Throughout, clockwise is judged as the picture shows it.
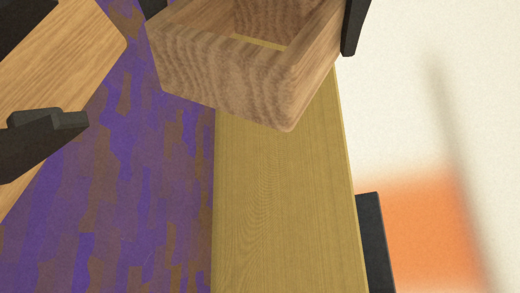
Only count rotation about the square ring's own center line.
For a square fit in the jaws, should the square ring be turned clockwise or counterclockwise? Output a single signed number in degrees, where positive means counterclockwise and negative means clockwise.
28

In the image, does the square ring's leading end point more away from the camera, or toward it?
Away
